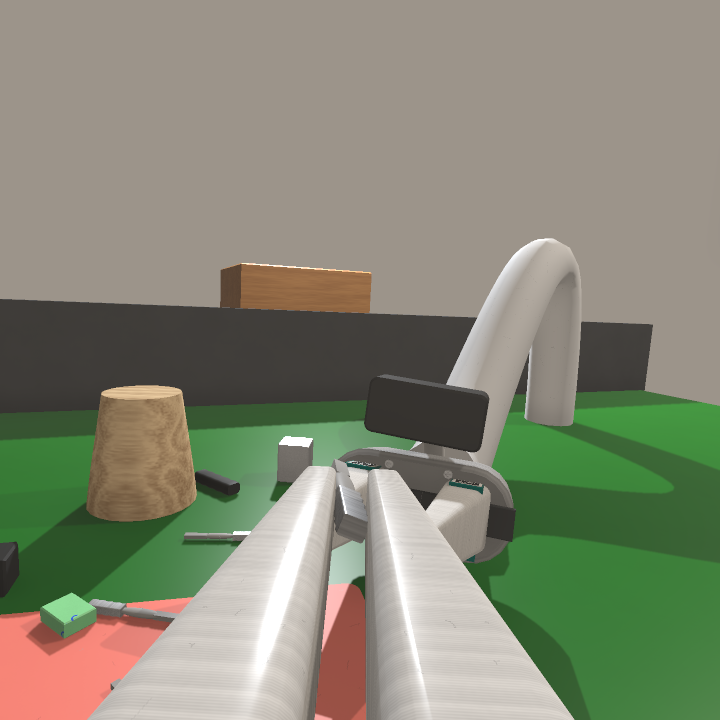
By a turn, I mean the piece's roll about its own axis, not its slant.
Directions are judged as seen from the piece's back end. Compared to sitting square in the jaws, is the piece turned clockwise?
Yes
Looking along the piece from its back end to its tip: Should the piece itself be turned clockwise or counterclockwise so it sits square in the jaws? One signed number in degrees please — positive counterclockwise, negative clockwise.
20
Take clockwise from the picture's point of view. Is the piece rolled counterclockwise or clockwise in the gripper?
Clockwise
